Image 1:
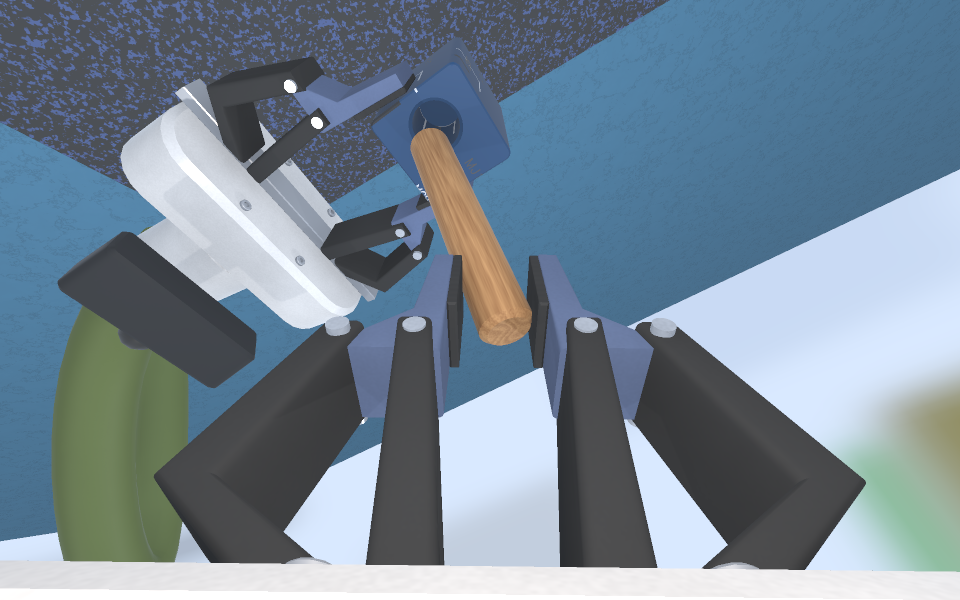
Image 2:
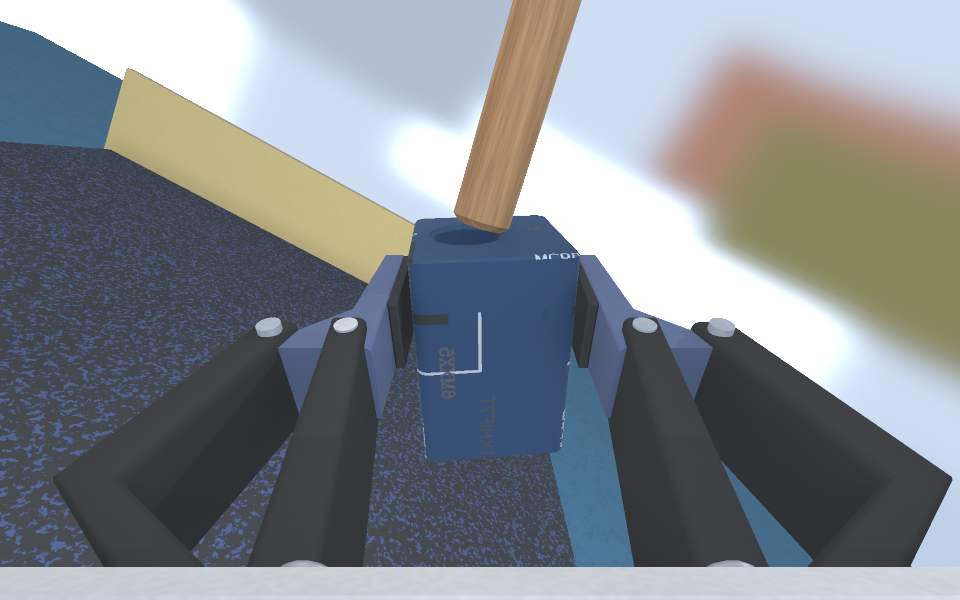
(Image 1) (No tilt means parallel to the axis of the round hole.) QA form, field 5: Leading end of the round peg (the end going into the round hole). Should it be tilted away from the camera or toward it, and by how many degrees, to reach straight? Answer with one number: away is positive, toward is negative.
7°

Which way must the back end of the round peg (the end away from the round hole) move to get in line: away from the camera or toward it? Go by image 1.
Toward it

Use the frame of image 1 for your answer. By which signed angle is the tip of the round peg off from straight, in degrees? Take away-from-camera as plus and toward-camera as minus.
-7°

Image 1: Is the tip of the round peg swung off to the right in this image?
No.

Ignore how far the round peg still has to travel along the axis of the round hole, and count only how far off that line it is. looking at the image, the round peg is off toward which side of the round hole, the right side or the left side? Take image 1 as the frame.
the left side

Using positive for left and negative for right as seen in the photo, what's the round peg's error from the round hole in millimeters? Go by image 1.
+1.2 mm

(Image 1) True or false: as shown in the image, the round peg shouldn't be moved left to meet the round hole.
True

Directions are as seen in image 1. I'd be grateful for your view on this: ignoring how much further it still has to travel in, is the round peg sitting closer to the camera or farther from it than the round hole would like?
farther
